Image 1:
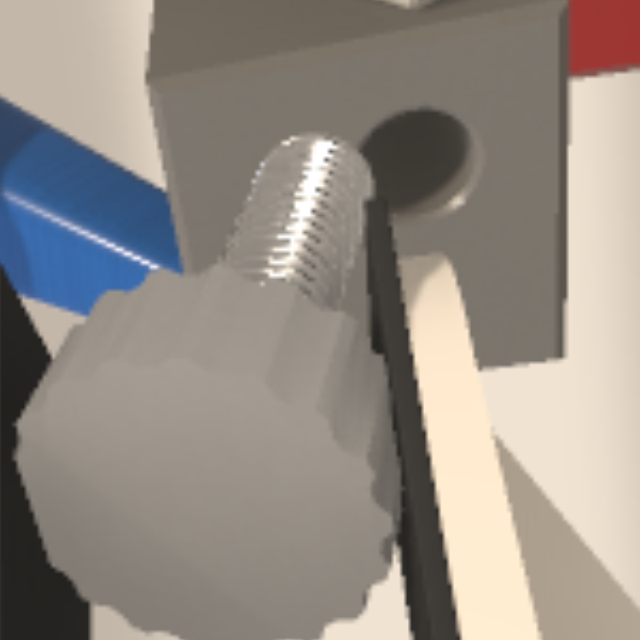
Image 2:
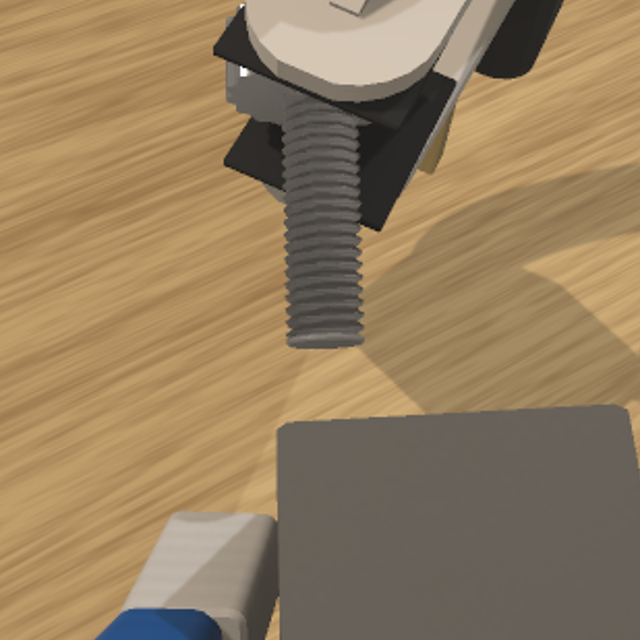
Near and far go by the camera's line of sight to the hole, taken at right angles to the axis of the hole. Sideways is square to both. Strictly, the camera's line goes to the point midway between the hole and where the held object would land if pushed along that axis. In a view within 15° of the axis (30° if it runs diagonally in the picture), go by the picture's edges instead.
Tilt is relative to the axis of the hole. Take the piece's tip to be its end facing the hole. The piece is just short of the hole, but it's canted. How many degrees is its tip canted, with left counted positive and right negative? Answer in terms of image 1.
-14°
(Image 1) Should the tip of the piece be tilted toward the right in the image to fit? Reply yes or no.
no
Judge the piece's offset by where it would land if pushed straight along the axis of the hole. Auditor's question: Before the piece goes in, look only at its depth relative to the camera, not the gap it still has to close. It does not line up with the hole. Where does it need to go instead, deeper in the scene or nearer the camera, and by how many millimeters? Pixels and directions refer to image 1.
Deeper in the scene, 6 mm
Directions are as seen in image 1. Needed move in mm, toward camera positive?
-6 mm
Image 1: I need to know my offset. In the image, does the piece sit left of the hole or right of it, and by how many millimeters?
Left of it, 7 mm
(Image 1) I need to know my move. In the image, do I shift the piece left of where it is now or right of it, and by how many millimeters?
Right of it, 7 mm
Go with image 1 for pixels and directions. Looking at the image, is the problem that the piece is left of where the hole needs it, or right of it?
It's left of it.
